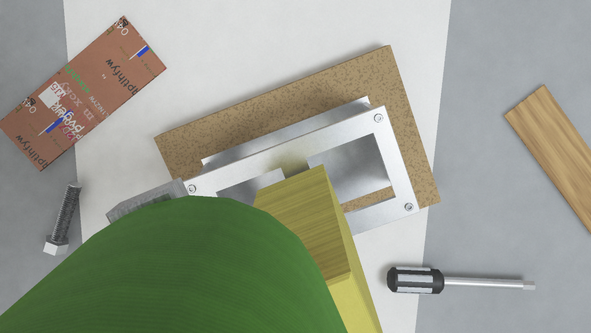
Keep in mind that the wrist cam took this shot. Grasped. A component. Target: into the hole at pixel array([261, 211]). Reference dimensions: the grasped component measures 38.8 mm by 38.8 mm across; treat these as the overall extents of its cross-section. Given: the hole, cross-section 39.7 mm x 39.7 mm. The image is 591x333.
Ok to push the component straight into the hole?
No. Move the component 23.6 mm to the left and 6.1 mm further from the camera. Then slide it straight in.
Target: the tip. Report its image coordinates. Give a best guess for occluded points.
(303, 207)
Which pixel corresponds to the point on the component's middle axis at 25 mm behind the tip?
(304, 223)
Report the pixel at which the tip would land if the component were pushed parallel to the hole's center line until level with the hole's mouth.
(303, 204)
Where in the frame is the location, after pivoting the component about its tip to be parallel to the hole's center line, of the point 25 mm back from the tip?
(304, 223)
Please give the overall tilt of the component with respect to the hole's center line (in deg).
0
